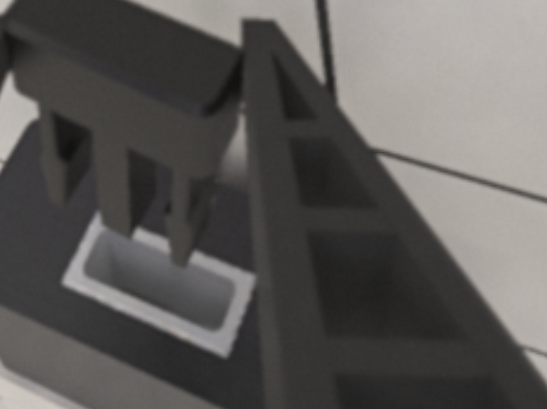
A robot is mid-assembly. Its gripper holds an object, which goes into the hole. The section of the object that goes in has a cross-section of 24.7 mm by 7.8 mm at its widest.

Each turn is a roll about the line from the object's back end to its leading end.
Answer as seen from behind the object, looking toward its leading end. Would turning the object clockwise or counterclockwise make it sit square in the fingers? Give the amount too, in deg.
26° counterclockwise

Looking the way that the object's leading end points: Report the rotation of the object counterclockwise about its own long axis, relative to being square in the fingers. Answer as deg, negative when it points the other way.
-26

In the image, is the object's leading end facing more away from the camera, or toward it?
away

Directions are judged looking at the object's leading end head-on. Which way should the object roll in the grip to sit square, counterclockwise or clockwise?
clockwise

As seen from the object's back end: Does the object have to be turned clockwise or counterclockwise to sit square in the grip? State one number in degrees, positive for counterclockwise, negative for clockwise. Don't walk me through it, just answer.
26
